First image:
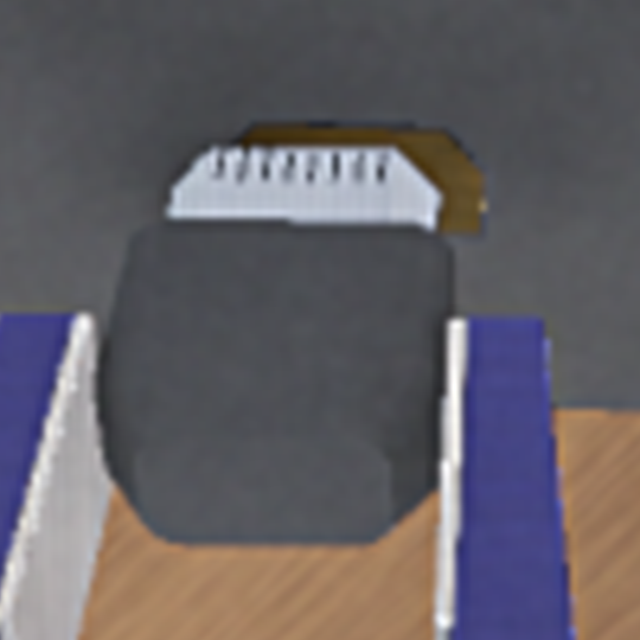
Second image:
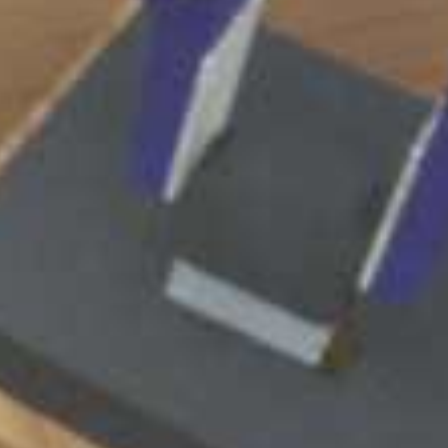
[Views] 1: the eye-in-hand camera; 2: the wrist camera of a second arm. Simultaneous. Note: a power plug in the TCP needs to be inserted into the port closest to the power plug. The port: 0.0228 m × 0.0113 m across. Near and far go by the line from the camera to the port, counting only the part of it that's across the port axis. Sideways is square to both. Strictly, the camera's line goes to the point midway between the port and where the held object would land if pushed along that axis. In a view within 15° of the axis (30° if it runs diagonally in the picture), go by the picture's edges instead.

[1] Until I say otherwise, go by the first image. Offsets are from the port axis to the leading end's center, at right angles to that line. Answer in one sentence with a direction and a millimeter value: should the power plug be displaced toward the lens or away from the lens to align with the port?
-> It should be displaced 1.6 mm toward the lens.

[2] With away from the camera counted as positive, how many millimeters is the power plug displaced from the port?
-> 1.6 mm

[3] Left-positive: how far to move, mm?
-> -3.5 mm

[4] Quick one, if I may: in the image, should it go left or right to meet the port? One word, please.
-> right

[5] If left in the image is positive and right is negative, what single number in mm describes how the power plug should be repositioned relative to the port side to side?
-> -3.5 mm
